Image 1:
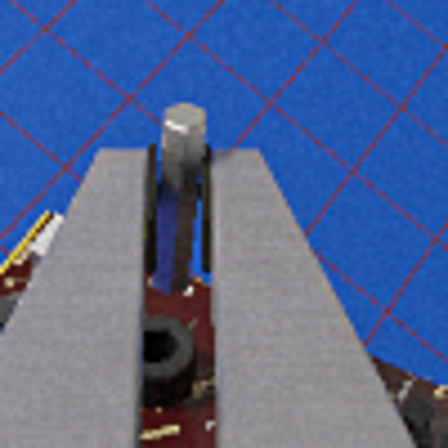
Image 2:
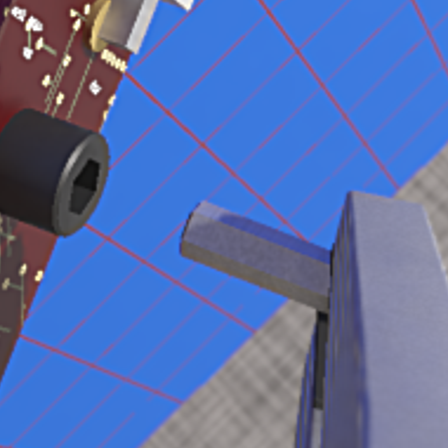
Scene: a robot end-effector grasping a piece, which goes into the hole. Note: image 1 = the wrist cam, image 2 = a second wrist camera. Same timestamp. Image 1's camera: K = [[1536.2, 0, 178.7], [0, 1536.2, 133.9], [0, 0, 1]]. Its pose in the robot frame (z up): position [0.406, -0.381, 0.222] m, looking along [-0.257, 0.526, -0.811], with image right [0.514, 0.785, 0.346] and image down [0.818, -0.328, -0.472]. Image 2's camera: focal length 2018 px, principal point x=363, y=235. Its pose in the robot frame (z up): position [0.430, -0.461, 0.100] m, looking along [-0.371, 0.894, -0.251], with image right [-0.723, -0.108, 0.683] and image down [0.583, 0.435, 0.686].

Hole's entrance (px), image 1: x=157, y=345
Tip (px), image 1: x=169, y=280
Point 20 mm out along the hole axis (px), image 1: x=153, y=260
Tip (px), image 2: x=188, y=227
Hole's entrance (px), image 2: x=84, y=186
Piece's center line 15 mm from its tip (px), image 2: x=324, y=280
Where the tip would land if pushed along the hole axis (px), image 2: x=98, y=193
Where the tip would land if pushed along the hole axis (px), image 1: x=170, y=324

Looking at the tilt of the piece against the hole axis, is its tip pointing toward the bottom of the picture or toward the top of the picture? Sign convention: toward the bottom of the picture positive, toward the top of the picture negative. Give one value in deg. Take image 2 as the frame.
-0.7

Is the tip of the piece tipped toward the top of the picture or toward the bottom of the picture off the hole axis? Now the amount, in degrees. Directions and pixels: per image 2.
Up, 0.7°

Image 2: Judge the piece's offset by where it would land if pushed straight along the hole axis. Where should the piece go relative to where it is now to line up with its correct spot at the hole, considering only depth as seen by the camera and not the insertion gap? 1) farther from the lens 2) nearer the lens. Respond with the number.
2

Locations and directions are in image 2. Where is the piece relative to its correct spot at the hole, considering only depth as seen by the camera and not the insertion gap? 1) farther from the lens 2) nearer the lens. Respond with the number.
1

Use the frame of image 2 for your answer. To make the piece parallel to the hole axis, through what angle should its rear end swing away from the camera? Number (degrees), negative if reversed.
-8.5
